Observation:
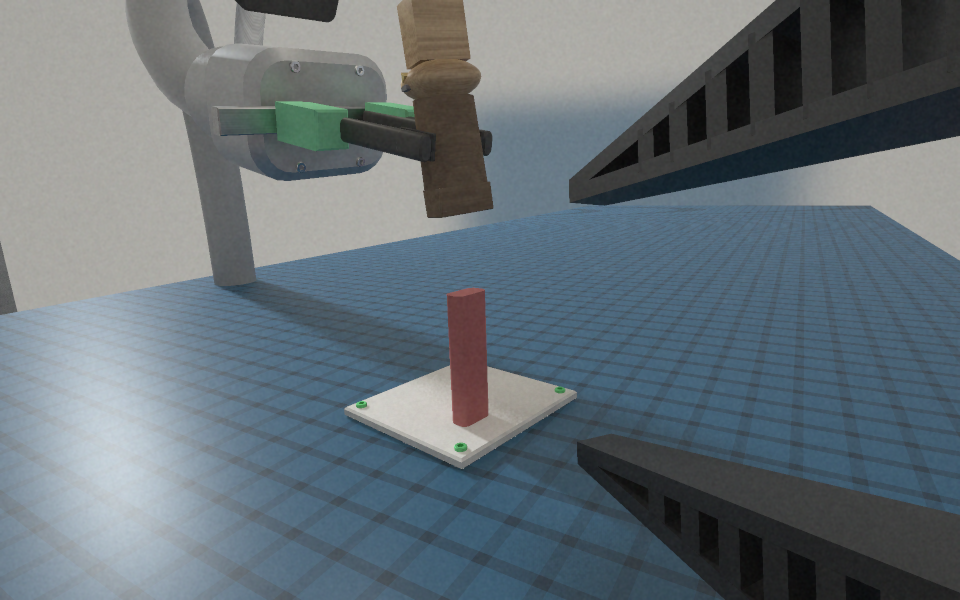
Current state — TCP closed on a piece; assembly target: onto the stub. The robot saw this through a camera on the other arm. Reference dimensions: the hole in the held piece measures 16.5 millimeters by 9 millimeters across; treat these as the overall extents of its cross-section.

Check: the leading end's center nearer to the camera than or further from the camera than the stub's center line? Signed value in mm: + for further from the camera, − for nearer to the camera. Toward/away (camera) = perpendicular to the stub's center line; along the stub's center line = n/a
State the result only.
+13
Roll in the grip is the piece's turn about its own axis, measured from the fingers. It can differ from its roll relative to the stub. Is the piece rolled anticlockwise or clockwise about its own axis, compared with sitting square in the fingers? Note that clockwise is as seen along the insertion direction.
Clockwise
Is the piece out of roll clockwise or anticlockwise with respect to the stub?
Clockwise
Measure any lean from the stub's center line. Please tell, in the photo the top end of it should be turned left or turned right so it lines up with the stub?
right
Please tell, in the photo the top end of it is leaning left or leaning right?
left
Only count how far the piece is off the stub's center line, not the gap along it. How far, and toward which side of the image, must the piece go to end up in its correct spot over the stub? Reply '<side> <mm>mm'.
right 1mm
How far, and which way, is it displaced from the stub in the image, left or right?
1 mm left
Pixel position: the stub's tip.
(466, 292)
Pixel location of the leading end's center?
(460, 213)
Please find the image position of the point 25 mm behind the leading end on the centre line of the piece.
(450, 148)
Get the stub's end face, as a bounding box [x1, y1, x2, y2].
[446, 287, 484, 296]
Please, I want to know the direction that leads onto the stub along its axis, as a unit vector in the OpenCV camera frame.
[0.03, 0.97, 0.23]
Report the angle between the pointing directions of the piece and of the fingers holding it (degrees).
73
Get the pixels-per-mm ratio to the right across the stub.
2.6
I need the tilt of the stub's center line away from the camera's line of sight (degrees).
78
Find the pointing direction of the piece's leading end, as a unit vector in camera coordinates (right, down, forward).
[0.14, 0.96, 0.23]
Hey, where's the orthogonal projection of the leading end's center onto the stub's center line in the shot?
(463, 215)
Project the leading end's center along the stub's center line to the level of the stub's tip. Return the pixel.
(463, 285)
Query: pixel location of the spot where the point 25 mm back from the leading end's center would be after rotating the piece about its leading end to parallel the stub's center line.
(457, 147)
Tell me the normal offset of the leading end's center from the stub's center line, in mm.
13
